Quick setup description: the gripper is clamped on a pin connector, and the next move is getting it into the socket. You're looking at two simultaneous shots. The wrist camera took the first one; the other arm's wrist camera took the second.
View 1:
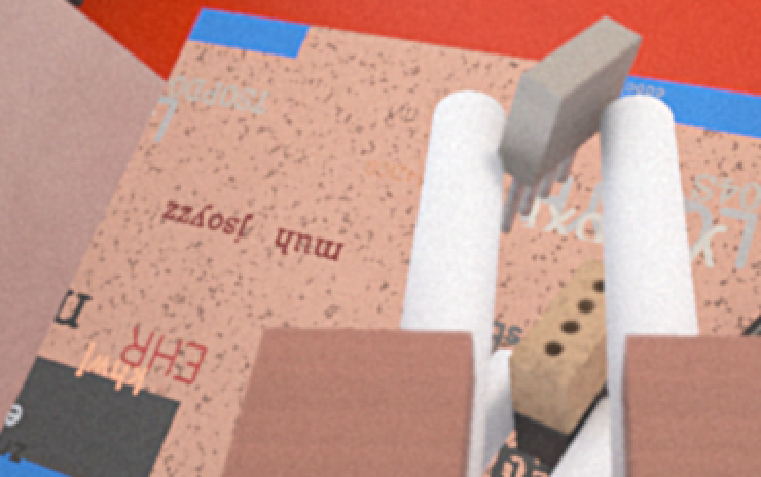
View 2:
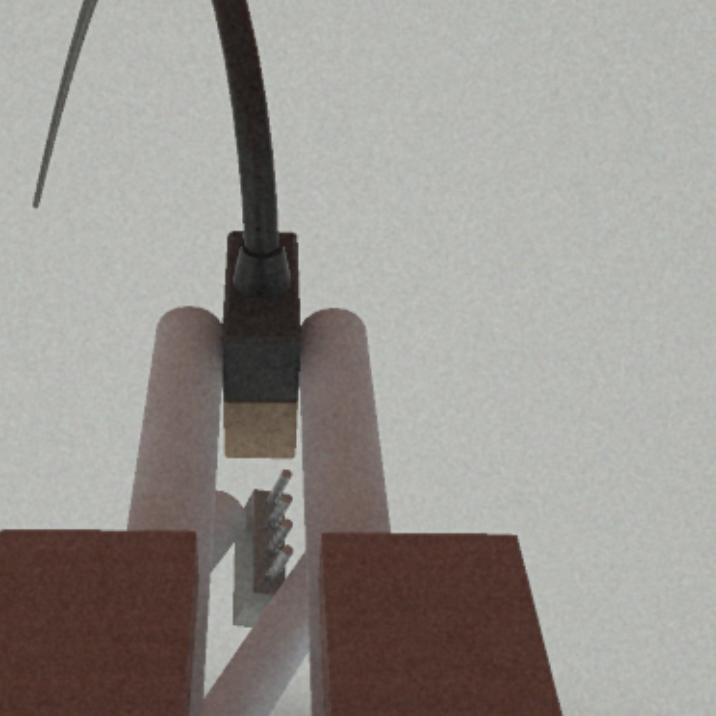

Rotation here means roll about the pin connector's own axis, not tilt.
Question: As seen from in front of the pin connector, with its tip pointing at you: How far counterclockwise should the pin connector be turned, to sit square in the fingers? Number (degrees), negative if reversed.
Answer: -31.2
